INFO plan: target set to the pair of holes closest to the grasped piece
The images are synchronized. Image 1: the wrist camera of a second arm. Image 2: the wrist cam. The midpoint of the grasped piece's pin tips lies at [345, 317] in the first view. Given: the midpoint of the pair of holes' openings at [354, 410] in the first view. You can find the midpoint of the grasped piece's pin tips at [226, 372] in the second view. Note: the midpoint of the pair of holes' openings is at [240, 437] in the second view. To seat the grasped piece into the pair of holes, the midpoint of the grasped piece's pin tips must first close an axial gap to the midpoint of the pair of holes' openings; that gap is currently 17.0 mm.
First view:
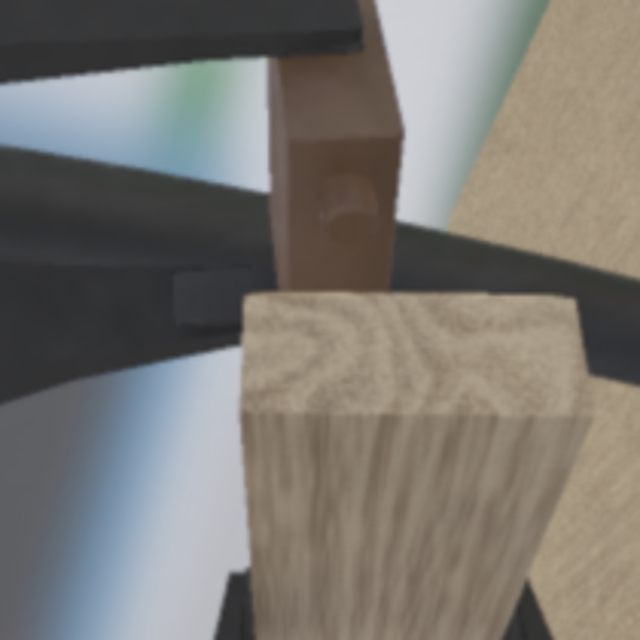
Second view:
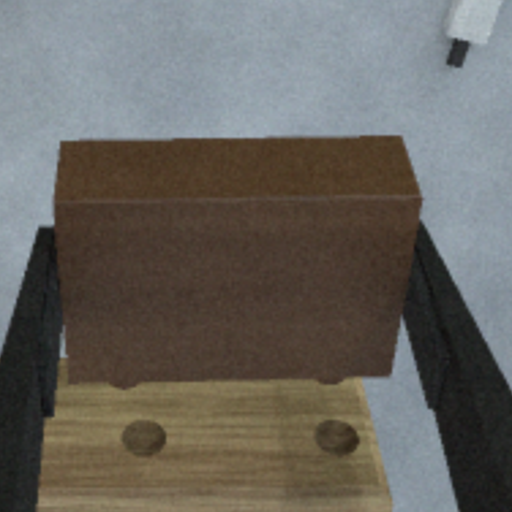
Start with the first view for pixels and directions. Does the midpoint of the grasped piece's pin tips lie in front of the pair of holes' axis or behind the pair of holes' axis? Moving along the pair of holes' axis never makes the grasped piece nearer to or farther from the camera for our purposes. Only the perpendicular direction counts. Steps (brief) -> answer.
The first view: leading end at [345, 317], pair of holes at [354, 410]
The second view: leading end at [226, 372], pair of holes at [240, 437]
Let g be the gap along the axis, d the offset away from the first view's camera, and s the offset to the right in the first view
s ≈ -0.8 mm
In the first view it looks 12.7 mm out along the axis: 0.85 g - 0.52 d = 12.7
In the second view it looks -3.4 mm across the axis (right is positive): -1.0 d - 0.09 s = -3.4
Solving: g = 17.1 mm, d = 3.5 mm
Answer: behind
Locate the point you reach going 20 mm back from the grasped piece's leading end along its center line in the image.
[329, 211]
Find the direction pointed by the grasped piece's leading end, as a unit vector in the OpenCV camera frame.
[0.10, 0.78, -0.62]
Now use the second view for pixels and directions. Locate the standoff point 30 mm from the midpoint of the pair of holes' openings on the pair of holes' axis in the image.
[250, 314]
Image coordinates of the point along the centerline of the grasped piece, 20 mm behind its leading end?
[229, 293]
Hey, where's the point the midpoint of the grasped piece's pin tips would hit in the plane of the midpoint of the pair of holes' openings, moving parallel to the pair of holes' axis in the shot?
[221, 440]
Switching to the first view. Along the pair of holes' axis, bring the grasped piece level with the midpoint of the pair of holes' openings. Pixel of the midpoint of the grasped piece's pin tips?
[347, 424]
